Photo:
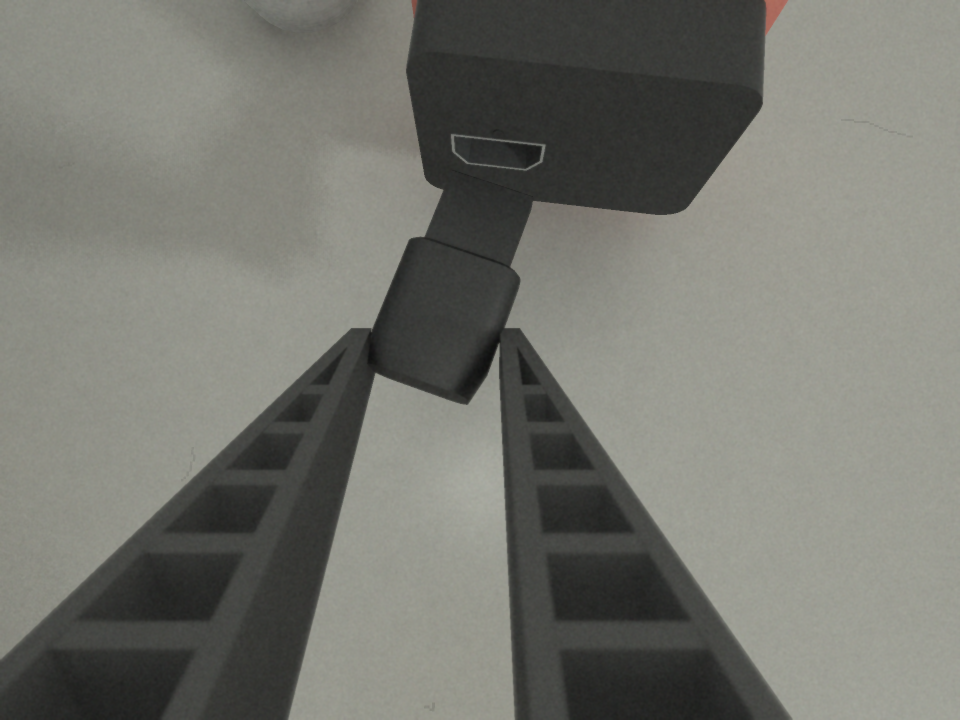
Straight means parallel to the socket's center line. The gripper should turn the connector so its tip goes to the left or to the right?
So the tip goes to the left.

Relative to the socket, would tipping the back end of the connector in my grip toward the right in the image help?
Yes

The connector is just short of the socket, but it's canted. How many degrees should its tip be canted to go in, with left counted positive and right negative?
+13°
